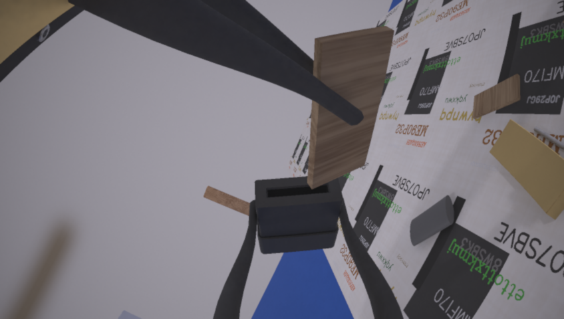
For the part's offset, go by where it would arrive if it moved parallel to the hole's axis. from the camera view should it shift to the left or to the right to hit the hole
to the left
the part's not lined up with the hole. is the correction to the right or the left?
to the left
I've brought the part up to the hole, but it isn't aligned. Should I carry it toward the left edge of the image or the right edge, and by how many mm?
The left edge, 17.0 mm
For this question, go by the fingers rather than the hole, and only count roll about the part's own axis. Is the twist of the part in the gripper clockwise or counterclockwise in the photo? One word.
counterclockwise
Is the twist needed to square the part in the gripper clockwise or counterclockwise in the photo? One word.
clockwise
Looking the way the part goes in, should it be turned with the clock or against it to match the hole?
With it
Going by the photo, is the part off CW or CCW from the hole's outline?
It's off 23° CCW.
